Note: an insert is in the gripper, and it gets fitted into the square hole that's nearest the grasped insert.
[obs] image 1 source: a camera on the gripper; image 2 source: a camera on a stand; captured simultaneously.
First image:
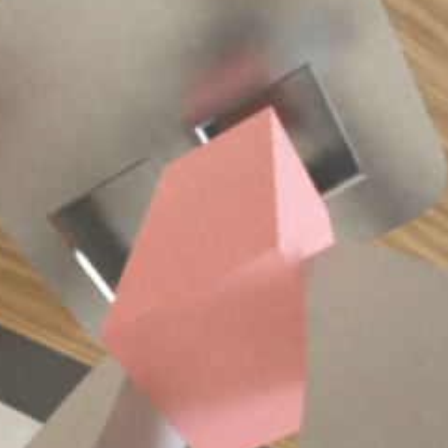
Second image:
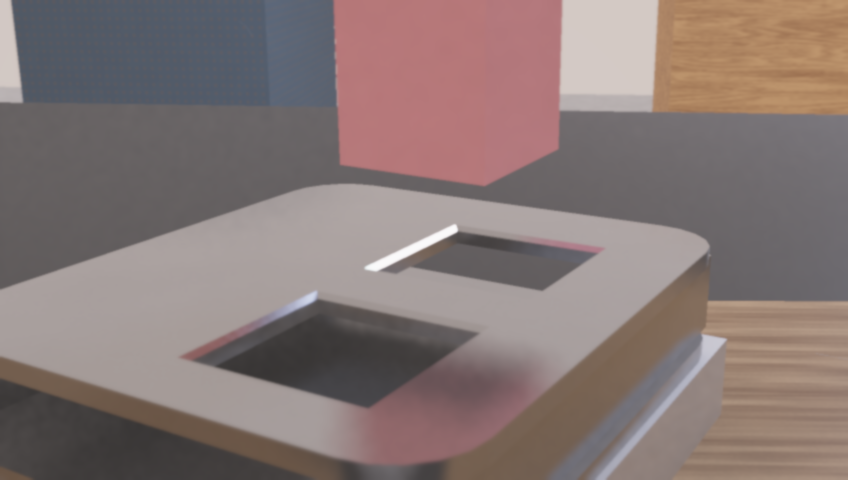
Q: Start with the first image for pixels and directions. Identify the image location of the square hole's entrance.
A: (283, 153)

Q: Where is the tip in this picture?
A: (247, 188)

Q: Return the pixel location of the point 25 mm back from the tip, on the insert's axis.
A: (245, 229)

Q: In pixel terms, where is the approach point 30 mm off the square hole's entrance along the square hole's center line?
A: (290, 188)

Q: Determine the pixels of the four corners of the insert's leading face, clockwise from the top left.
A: (164, 166), (270, 106), (326, 210), (226, 261)

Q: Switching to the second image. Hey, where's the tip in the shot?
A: (451, 156)

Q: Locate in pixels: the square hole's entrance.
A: (488, 257)

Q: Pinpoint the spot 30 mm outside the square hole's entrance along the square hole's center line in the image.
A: (490, 105)

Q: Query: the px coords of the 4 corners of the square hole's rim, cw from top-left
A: (371, 267), (457, 226), (599, 248), (527, 296)

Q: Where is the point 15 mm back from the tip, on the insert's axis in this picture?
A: (451, 75)

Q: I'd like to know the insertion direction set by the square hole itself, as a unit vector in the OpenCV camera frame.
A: [0.01, 0.96, 0.29]

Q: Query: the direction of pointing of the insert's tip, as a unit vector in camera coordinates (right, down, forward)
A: [0.01, 0.95, 0.32]

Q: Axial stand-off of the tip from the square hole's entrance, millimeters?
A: 22 mm

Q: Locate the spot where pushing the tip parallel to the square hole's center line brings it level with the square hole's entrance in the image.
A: (452, 269)

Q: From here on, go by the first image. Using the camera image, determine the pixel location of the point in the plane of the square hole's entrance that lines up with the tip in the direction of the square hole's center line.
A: (246, 163)

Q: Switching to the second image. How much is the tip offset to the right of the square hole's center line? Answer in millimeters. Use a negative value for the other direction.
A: -7

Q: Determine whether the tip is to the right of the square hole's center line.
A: No

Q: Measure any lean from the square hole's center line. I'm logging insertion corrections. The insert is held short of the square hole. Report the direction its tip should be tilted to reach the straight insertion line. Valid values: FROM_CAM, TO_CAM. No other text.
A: TO_CAM

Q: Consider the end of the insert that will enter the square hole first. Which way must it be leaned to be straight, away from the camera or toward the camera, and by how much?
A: Toward the camera, 2.1°

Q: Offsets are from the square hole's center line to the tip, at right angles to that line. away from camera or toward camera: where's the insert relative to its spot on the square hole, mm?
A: toward camera, 8 mm

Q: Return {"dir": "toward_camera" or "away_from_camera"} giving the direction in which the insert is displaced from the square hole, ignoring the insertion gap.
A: {"dir": "toward_camera"}

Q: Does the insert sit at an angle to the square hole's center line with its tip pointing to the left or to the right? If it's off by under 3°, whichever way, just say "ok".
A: ok
